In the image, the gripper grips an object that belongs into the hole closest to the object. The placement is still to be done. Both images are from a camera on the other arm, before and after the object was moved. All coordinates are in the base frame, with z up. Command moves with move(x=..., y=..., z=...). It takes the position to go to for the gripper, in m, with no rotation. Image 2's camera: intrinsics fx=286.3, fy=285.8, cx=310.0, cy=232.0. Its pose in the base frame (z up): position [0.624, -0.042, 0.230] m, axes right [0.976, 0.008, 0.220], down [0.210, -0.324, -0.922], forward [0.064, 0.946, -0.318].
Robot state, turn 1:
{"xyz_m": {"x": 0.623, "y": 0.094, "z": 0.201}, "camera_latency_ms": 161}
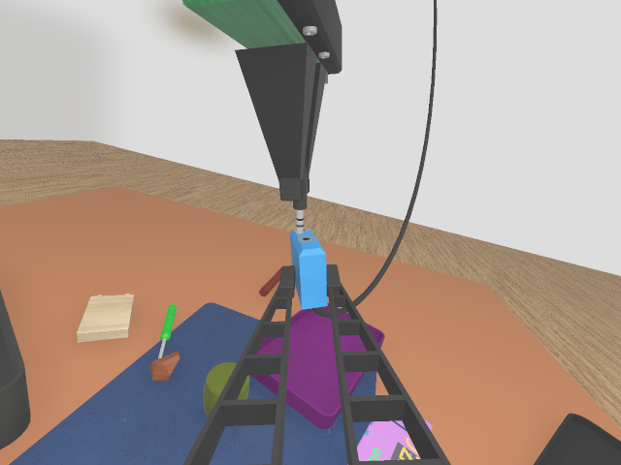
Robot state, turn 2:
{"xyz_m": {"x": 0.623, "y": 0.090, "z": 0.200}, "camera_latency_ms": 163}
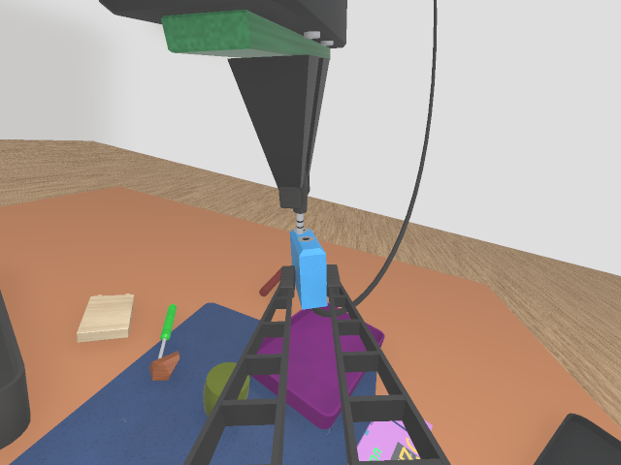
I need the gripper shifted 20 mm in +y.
move(x=0.623, y=0.110, z=0.200)
